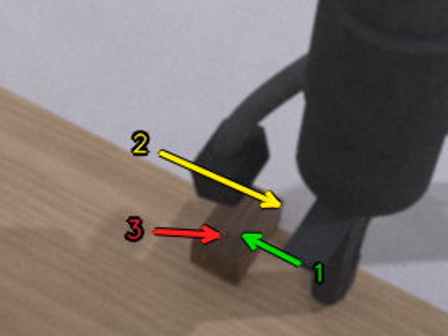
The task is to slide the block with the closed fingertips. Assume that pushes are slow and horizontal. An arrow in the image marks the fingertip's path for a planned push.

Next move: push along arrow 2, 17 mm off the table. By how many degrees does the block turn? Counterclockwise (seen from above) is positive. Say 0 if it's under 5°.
-56
